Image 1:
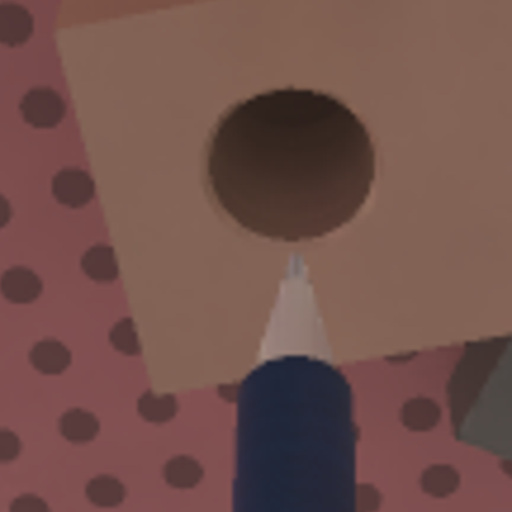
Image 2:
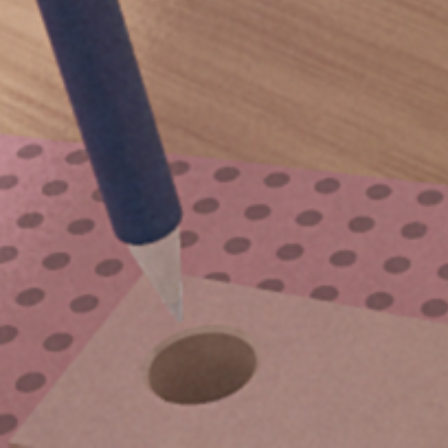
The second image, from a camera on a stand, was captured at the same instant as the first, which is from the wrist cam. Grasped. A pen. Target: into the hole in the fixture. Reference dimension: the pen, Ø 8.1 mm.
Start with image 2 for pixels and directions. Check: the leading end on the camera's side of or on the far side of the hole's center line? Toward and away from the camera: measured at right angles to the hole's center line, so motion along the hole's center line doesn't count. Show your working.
Image 2: leading end at (179, 319), hole at (202, 364)
Image 1: leading end at (296, 257), hole at (292, 170)
Let g be the gap along the axis, d the offset away from image 2's camera, and s the offset to the right in image 2
s ≈ -1.9 mm
In image 2 it looks 5.6 mm out along the axis: 0.76 g + 0.64 d = 5.6
In image 1 it looks 6.6 mm out along the axis: 0.42 g - 0.66 d - 0.63 s = 6.6
Solving: g = 9.3 mm, d = -2.3 mm
=> Camera's side
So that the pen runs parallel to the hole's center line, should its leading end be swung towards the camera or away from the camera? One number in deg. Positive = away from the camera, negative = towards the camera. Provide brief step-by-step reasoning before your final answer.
Leading end at (179, 319)
30 mm back along its center line: (120, 135)
If it were straight, that would be at (149, 112)
The difference has a component of 15.4 px towards the camera
At about 4.94 px/mm, that's 15.4 / 4.94 = 3.1 mm
Its tail end leans asin(3.1 / 30) = 6° that way, so its leading end points away from the camera
=> -6
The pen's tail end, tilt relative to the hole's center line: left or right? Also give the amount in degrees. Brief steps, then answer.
Leading end at (179, 319)
30 mm back along its center line: (120, 135)
If it were straight, that would be at (149, 112)
The difference has a component of 31.7 px left
At about 9.26 px/mm, that's 31.7 / 9.26 = 3.4 mm
Its tail end leans asin(3.4 / 30) = 7° that way, so its leading end points right
=> Left, 7°
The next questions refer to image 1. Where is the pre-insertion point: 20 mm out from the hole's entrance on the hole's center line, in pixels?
(293, 289)
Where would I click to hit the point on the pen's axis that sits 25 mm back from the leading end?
(294, 481)
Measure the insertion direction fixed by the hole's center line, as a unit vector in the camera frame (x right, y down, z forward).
[0.00, -0.52, 0.86]
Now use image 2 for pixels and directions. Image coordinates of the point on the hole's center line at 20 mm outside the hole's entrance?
(184, 234)
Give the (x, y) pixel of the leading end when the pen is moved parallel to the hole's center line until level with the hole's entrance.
(188, 379)
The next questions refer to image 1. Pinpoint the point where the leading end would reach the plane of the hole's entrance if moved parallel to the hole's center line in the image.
(295, 204)
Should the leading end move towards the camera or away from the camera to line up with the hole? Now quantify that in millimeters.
Towards, 3.0 mm
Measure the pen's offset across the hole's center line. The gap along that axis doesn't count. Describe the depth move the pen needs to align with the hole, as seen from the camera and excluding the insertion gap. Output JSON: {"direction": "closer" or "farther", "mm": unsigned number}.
{"direction": "closer", "mm": 3.0}
